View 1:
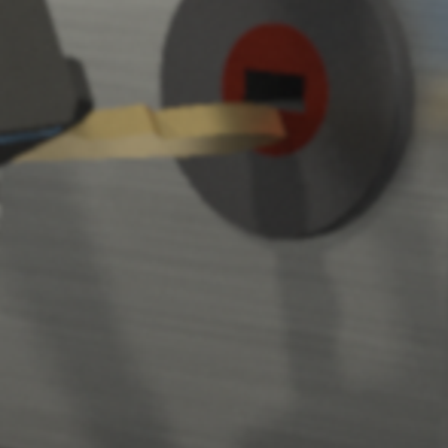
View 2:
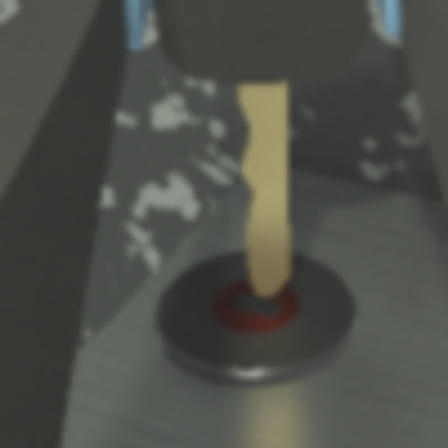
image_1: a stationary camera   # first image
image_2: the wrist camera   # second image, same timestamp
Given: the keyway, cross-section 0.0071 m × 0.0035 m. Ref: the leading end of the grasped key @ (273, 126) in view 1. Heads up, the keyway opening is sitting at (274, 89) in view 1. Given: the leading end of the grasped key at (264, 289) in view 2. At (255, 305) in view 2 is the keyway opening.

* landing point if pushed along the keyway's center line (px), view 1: (274, 126)
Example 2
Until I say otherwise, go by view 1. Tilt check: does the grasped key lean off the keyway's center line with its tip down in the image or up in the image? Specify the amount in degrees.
2° down
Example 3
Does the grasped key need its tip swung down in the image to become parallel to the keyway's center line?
no
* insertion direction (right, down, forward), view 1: [0.65, -0.03, 0.76]
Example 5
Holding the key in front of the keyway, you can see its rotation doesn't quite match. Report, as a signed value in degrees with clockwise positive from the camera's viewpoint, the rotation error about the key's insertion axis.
-27 degrees
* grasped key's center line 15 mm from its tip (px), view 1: (165, 129)
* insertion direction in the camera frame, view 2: [0.01, 0.95, 0.32]
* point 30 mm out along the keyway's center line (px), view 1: (60, 105)
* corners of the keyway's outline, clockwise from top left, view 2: (238, 292), (284, 304), (273, 318), (226, 306)
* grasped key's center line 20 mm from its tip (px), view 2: (263, 168)
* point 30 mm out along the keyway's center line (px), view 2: (249, 111)
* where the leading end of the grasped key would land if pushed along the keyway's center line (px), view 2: (265, 291)
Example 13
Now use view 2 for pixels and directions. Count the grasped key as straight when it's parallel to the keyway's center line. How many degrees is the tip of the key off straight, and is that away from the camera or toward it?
2°, away from the camera
